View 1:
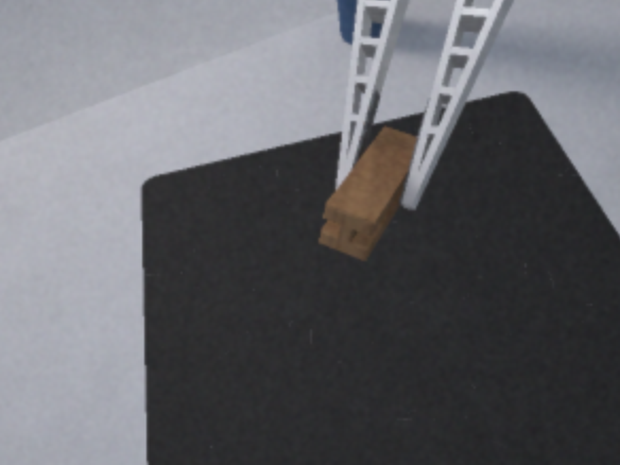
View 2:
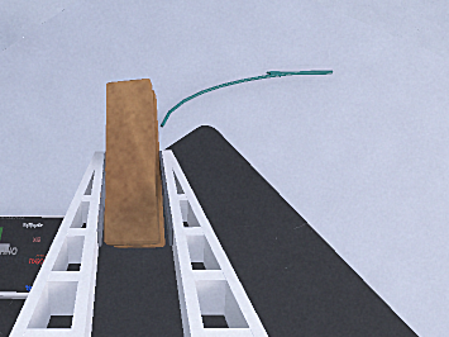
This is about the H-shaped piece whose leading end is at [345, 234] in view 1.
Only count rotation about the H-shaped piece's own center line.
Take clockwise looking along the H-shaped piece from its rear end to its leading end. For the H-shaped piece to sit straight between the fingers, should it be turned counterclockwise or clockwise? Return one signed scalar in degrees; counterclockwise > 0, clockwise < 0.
-11
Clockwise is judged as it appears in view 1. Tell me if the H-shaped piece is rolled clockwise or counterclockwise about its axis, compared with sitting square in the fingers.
Clockwise
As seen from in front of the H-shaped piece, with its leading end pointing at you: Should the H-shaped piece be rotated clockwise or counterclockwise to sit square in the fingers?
Counterclockwise
